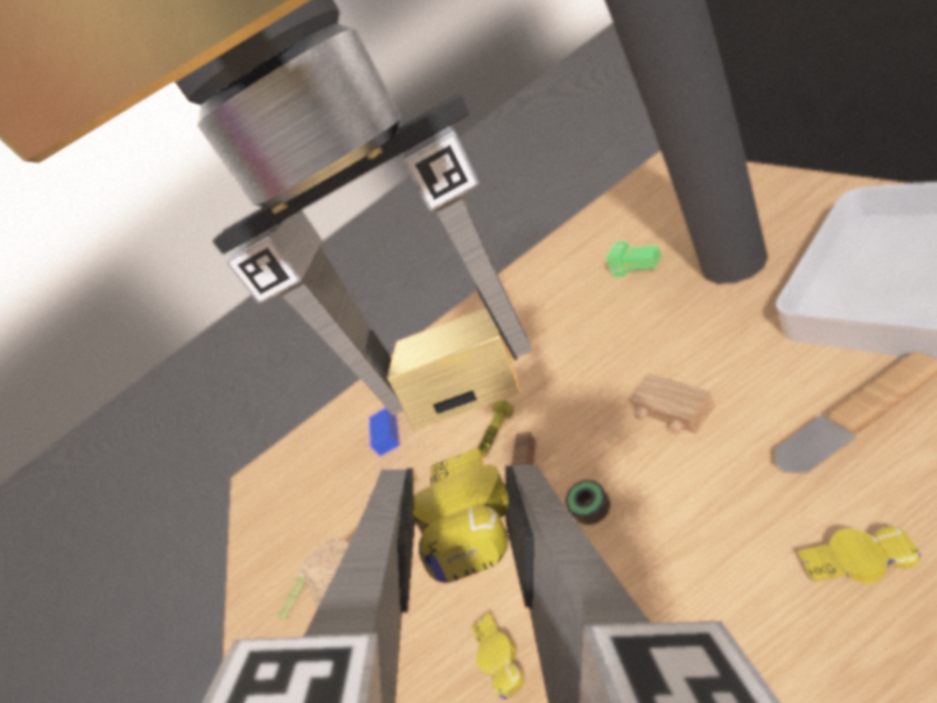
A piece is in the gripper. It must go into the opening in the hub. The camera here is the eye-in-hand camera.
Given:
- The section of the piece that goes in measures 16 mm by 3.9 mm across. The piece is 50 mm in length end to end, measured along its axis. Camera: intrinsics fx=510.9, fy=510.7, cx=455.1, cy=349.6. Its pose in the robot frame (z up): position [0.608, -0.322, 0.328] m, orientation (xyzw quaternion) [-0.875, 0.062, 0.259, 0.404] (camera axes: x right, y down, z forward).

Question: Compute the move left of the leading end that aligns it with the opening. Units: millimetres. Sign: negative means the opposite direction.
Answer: 0.2
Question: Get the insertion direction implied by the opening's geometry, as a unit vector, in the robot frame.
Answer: [-0.27, 0.93, -0.25]
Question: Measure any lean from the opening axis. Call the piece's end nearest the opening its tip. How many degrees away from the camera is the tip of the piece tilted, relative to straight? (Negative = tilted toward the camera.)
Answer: 8°
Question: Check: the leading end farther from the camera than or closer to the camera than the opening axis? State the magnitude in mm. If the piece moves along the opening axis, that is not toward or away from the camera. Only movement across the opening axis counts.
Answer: farther, 0.1 mm
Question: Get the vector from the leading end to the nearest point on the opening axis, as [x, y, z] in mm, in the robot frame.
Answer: [-0.2, 0.0, 0.2]
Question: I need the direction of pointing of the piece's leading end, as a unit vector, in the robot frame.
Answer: [-0.35, 0.87, -0.36]
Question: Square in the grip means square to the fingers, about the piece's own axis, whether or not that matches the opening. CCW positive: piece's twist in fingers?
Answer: +21°
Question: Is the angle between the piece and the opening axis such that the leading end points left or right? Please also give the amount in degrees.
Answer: left, 2°
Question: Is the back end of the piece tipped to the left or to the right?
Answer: right
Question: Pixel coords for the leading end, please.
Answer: (456, 460)
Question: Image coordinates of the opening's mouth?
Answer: (454, 402)
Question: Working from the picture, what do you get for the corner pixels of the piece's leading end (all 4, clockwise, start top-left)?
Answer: (431, 464), (477, 446), (481, 457), (436, 474)
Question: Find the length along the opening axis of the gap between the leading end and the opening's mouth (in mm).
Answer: 39.4 mm
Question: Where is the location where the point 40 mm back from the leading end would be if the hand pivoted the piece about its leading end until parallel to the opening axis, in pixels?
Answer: (458, 556)
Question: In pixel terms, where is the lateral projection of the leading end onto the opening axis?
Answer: (455, 460)
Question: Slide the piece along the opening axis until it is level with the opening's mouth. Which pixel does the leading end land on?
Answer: (455, 402)
